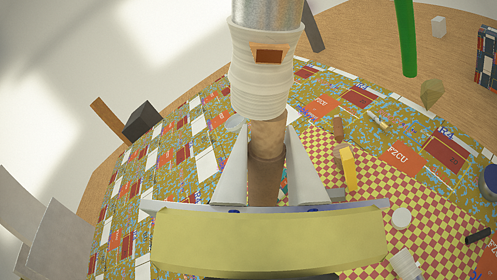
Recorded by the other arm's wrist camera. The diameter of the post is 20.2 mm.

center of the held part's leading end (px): (258, 101)
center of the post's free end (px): (269, 111)
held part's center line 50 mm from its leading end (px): (266, 7)
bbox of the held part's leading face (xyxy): [230, 85, 285, 120]
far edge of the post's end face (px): (269, 101)
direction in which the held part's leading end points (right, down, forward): [-0.04, 0.64, 0.77]
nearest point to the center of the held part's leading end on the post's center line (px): (269, 103)
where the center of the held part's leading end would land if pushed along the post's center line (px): (258, 108)

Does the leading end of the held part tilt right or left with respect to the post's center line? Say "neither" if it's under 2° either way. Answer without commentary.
left

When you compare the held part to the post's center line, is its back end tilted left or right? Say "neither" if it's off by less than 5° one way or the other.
neither

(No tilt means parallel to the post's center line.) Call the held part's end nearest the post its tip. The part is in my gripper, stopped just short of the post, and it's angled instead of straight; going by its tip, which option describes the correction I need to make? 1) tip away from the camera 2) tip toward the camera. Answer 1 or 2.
2

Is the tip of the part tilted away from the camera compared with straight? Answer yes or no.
yes
